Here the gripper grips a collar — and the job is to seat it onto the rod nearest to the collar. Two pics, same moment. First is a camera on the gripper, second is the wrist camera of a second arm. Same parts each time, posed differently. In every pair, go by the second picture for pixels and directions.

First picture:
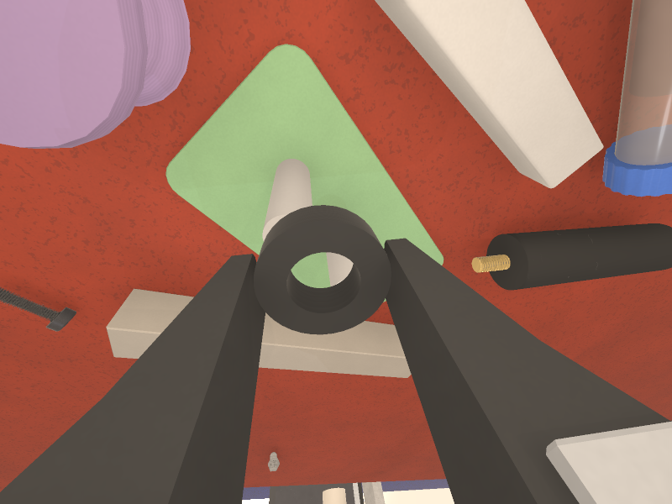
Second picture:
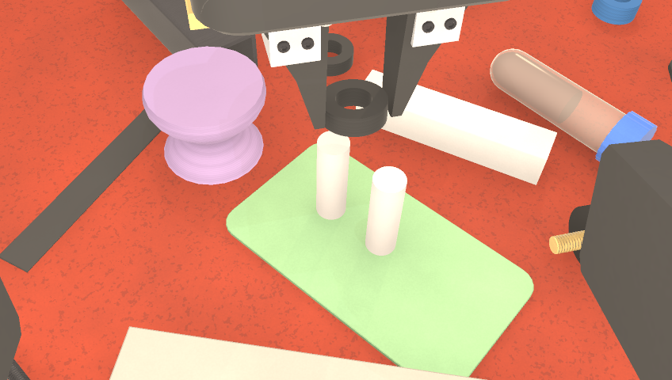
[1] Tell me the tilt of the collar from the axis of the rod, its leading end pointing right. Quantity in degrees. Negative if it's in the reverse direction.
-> 2
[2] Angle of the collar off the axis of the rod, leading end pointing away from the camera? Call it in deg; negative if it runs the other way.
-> -8
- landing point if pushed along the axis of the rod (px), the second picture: (351, 138)
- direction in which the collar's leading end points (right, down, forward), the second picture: [0.00, 0.73, 0.68]
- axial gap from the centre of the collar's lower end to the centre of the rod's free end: 12.7 mm

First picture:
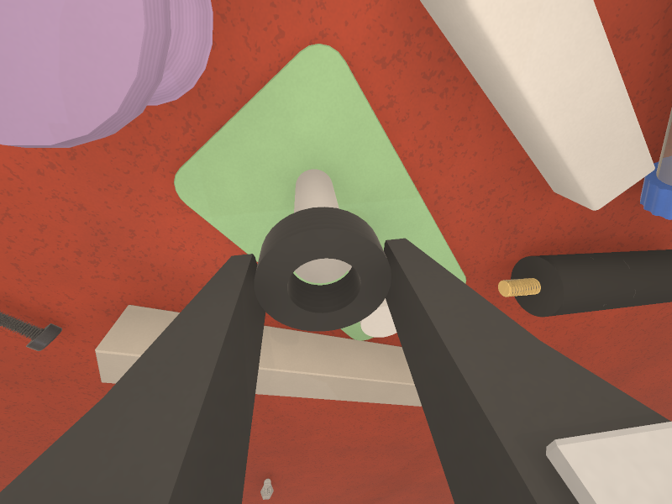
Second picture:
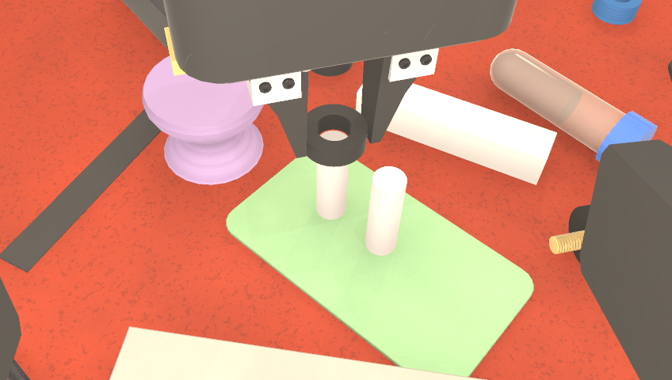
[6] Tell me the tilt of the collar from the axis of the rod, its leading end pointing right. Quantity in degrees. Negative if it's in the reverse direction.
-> 0
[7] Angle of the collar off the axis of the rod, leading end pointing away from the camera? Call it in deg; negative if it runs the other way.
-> 0
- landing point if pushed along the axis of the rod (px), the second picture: (333, 142)
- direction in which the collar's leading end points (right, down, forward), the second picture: [-0.03, 0.62, 0.78]
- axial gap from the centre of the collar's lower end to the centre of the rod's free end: 0.1 mm

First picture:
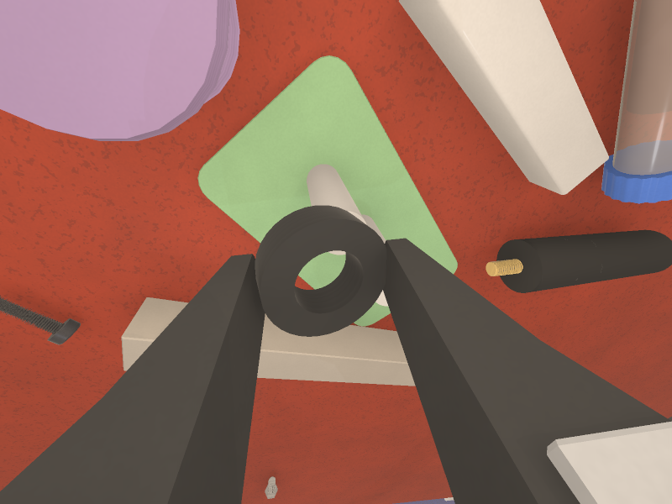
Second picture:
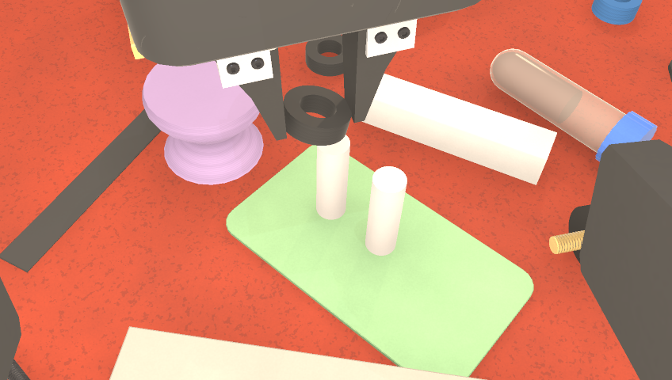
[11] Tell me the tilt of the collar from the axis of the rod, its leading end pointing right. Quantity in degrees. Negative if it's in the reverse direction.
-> -11
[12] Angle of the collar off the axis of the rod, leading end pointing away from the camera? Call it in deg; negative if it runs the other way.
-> -8
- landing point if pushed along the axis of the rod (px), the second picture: (313, 145)
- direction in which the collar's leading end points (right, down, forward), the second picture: [-0.23, 0.71, 0.67]
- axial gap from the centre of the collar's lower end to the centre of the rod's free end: 12.4 mm

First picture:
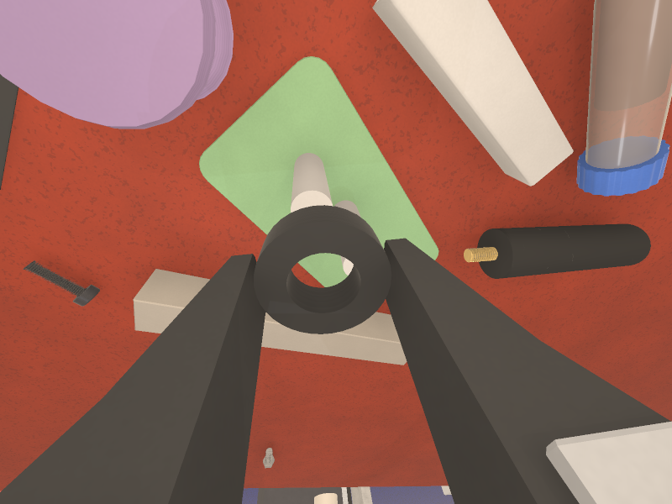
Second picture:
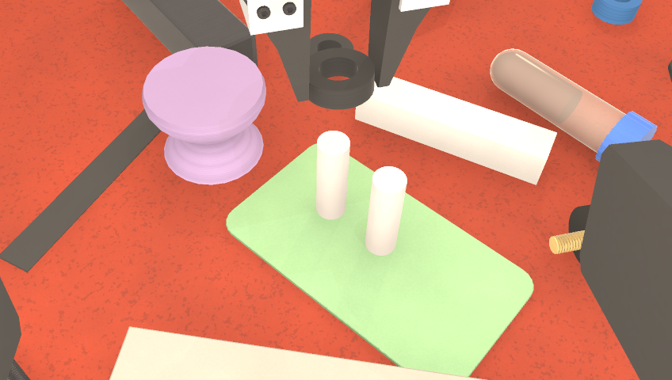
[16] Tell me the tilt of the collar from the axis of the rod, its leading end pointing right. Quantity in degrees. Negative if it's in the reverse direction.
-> 3
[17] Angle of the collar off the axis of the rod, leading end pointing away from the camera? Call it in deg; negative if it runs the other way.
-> -5
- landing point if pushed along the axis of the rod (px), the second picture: (336, 139)
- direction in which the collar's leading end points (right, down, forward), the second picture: [0.01, 0.69, 0.72]
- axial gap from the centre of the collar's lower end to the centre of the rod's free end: 29.0 mm

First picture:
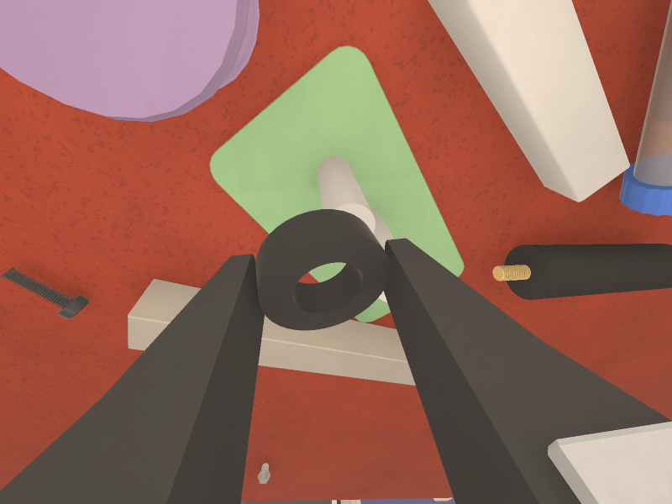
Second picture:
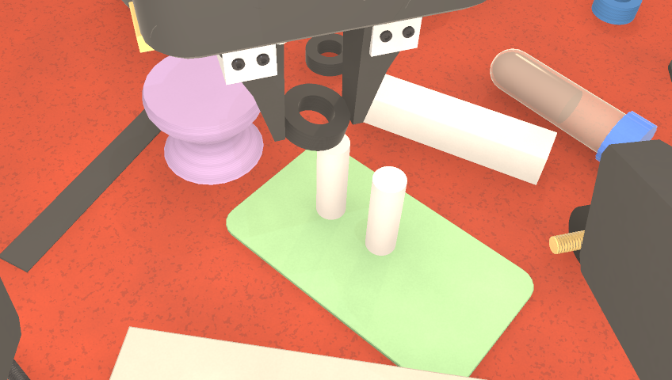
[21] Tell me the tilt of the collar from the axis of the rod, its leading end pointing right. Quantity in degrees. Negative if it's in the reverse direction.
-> -12
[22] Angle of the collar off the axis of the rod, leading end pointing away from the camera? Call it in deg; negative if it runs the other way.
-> 3
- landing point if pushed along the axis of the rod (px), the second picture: (311, 147)
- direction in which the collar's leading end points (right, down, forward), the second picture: [-0.24, 0.57, 0.79]
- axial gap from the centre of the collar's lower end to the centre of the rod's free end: 13.5 mm

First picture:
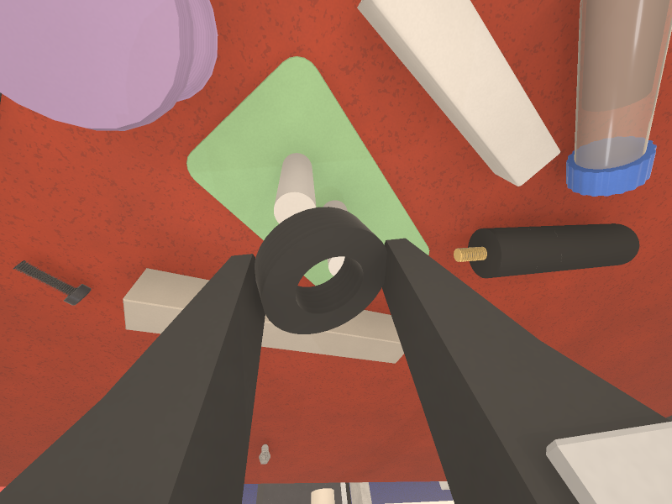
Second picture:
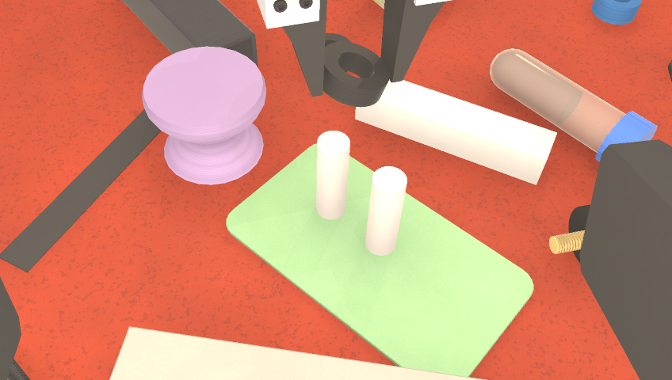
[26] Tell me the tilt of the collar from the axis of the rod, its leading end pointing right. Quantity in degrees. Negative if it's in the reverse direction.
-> -17
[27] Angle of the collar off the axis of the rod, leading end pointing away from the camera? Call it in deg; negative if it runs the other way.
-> -5
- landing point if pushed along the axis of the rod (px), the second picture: (345, 136)
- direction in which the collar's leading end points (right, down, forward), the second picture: [-0.32, 0.64, 0.70]
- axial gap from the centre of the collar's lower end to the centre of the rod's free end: 29.7 mm
